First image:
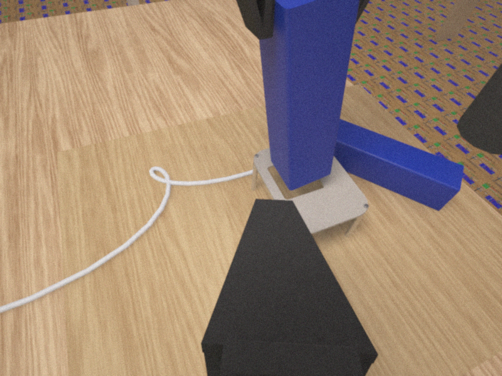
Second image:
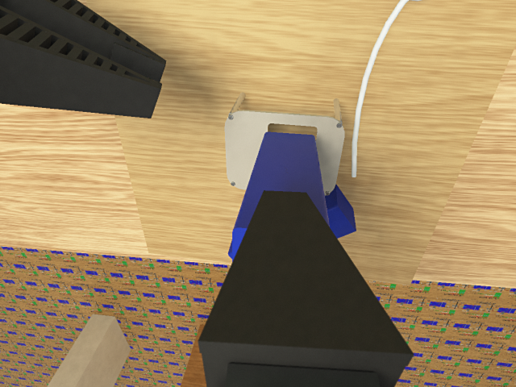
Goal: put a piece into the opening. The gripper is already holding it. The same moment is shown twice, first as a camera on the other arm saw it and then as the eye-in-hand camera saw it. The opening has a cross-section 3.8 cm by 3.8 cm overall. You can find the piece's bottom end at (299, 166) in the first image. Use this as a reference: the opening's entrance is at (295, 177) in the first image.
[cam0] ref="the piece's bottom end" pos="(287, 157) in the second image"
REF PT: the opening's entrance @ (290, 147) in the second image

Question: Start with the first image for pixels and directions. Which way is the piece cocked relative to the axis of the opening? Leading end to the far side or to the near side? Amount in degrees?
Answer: Far side, 5 degrees
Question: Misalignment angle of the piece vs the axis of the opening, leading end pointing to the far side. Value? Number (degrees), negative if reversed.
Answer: +5
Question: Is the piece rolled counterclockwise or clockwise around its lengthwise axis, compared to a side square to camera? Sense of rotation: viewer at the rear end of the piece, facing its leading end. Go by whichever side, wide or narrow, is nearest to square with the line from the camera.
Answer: Counterclockwise
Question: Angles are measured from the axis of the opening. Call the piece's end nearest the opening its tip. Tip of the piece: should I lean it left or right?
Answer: Left.
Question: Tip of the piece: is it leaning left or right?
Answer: Right.
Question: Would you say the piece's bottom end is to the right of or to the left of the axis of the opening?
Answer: Right
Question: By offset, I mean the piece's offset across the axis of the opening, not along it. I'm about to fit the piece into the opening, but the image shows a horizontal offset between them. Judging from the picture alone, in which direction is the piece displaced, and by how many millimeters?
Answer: Right, 1.3 mm.
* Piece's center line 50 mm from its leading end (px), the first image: (301, 120)
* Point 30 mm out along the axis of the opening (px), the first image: (301, 153)
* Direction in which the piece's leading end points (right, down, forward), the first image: [0.12, 0.57, 0.81]
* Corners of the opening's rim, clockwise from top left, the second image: (267, 123), (317, 126), (312, 169), (266, 165)
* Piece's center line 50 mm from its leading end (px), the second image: (285, 184)
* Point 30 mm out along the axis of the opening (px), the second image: (288, 166)
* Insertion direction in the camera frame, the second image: [0.14, -0.58, 0.80]
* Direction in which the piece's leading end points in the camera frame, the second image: [0.11, -0.43, 0.89]
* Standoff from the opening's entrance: 15.6 mm
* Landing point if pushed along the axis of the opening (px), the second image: (289, 147)
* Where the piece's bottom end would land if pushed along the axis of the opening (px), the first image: (296, 178)
